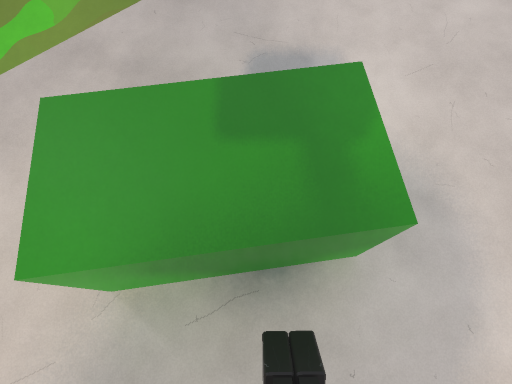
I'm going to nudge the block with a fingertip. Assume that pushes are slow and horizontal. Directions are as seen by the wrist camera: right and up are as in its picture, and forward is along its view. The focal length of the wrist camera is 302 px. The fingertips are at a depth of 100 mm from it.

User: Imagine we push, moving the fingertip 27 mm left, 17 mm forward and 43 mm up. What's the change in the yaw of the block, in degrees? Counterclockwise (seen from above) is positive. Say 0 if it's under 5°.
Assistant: -10

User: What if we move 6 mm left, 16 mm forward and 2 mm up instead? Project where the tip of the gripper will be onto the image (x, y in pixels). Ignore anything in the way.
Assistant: (268, 326)

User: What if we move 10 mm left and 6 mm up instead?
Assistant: (258, 336)
